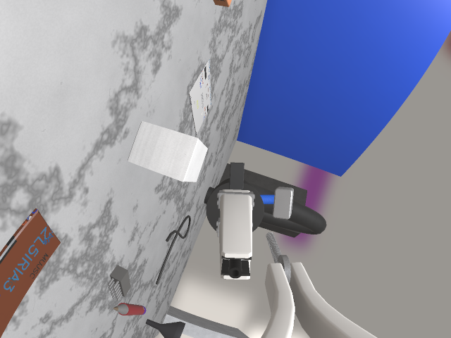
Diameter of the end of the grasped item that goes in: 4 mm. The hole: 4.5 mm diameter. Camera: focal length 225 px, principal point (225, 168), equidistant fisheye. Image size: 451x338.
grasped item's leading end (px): (269, 235)
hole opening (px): (235, 273)
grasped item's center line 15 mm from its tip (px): (275, 250)
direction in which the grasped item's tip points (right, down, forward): [0.02, -0.17, 0.99]
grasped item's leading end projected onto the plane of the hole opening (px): (267, 229)
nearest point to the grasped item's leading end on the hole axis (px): (235, 280)

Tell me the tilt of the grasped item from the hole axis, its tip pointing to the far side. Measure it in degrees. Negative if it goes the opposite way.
-3

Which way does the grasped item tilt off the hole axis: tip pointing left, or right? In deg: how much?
1° left

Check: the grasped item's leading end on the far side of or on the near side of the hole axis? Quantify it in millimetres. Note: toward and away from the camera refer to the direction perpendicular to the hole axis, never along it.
24.2 mm to the near side
